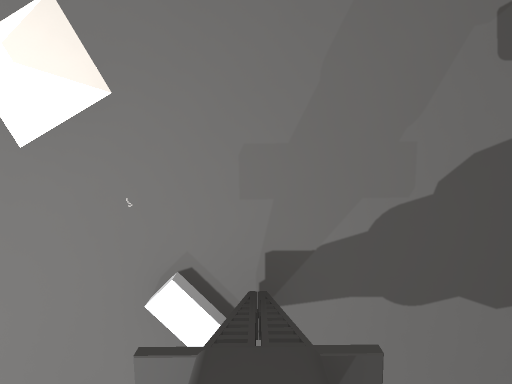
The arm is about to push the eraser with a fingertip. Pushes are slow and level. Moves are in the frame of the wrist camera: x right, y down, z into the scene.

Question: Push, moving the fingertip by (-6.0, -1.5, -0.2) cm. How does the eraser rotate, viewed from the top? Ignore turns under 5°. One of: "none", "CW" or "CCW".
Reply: CCW

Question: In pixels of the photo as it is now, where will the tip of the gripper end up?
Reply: (144, 276)

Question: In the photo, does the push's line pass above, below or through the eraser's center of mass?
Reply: Above it

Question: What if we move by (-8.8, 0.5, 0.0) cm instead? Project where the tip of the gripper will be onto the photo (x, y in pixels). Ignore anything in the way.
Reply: (92, 313)

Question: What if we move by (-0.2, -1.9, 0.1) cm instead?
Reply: (253, 267)

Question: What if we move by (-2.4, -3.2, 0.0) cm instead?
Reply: (212, 243)

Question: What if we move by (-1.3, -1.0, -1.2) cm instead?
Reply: (231, 290)
